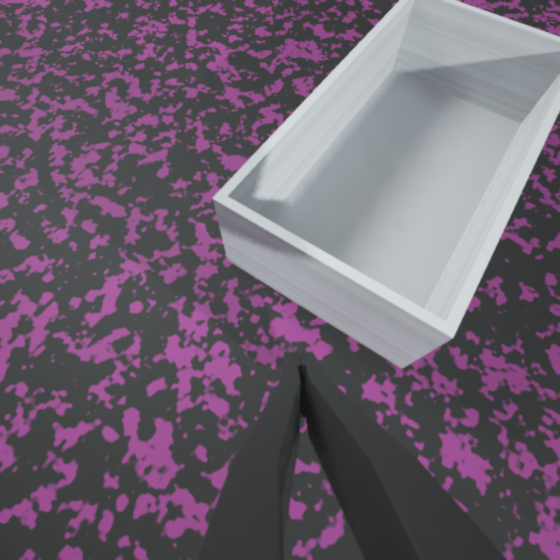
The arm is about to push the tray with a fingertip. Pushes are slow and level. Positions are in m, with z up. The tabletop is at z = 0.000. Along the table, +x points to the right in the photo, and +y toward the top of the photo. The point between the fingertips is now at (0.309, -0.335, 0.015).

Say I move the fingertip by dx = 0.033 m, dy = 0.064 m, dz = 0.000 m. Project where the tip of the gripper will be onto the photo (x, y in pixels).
(364, 239)

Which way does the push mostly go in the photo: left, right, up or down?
up

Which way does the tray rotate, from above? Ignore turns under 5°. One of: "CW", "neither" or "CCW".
neither
